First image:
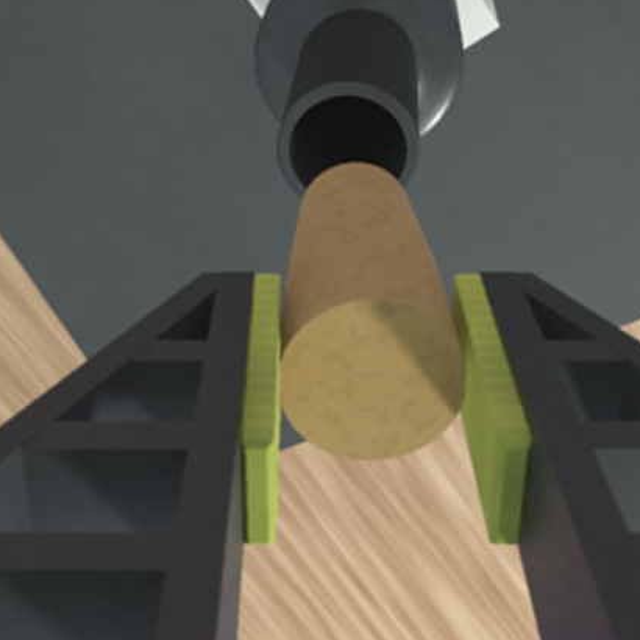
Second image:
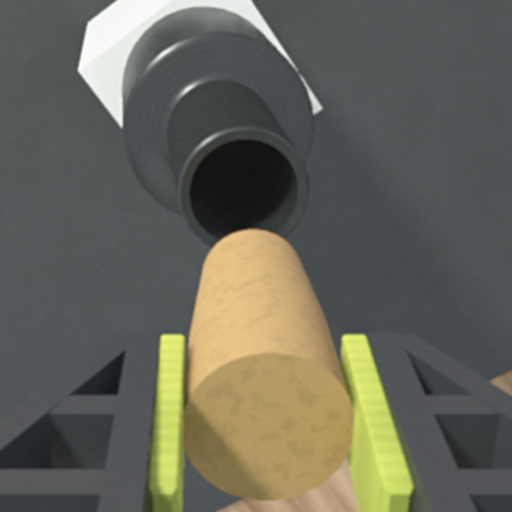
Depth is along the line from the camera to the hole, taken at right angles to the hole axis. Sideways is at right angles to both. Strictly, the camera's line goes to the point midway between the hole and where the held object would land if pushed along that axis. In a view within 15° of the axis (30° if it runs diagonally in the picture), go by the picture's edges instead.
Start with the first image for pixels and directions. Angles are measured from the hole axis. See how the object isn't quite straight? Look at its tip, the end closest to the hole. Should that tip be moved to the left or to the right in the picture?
Right
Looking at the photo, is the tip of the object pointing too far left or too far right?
It's pointing too far left.
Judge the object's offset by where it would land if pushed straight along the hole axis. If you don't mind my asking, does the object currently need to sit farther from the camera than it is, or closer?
farther
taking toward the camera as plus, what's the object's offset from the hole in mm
+3.2 mm
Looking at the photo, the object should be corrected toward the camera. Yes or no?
No
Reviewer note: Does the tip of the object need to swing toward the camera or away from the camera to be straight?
The tip needs to swing 2° toward the camera.
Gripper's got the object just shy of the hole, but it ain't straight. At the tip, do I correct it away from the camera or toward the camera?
Toward
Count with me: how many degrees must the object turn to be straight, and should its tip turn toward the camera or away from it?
2 degrees, toward the camera.
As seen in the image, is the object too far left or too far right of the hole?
Too far right
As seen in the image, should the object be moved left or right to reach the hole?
Left
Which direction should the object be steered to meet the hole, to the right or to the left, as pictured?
It should be steered to the left.
